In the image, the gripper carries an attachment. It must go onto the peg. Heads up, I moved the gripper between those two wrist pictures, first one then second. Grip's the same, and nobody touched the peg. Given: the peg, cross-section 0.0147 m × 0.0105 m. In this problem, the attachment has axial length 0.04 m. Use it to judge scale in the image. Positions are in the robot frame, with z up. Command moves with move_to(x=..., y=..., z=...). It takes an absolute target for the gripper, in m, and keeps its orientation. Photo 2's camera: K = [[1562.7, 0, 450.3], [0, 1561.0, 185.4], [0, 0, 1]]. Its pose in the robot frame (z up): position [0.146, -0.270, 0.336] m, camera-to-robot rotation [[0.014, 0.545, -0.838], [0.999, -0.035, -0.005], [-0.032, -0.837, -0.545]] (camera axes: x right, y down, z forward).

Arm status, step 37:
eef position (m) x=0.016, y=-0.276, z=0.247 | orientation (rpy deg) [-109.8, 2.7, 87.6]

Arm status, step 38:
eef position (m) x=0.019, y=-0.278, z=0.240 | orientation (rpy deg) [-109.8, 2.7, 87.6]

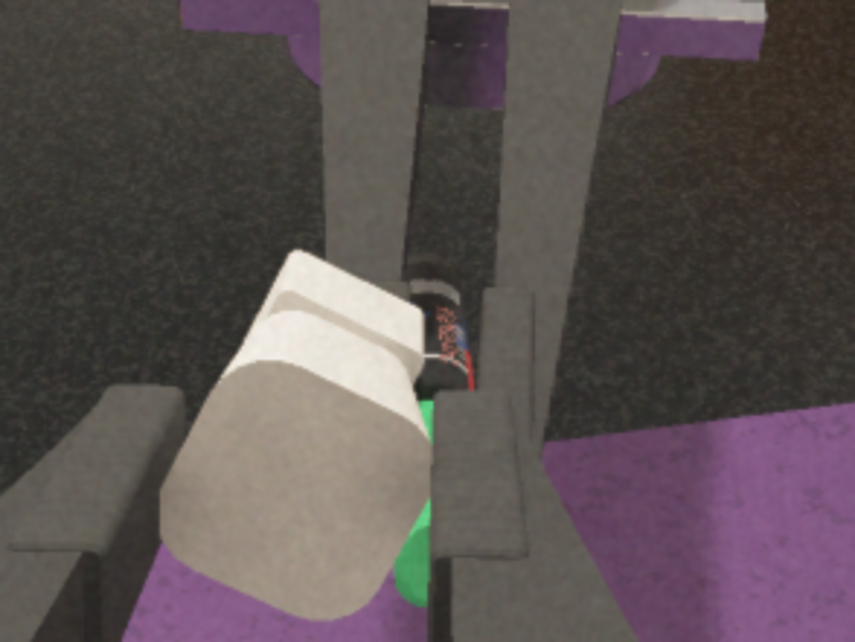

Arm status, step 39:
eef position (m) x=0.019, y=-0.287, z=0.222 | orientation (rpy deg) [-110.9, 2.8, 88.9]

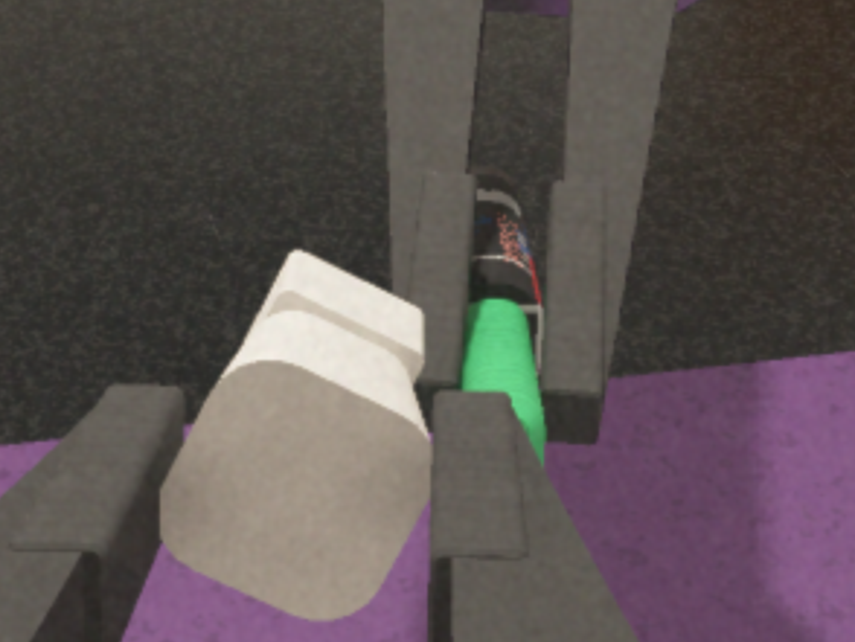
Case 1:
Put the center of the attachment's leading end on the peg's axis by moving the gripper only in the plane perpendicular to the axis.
move_to(x=0.024, y=-0.265, z=0.208)
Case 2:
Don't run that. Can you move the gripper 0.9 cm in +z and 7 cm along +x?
move_to(x=0.089, y=-0.287, z=0.231)
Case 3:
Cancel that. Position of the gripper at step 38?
x=0.019, y=-0.278, z=0.240
